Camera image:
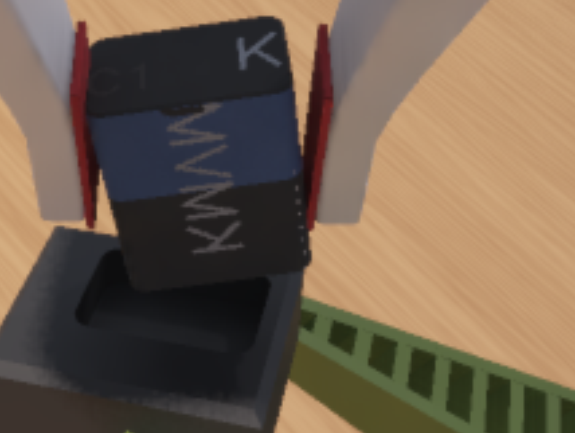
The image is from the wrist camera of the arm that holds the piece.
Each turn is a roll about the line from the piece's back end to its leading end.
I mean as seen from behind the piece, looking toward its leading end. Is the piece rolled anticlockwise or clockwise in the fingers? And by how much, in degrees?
3° anticlockwise

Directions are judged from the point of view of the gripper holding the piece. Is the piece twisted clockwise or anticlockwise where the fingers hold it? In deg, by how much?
3° anticlockwise

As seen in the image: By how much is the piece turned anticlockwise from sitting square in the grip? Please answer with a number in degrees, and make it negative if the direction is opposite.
3
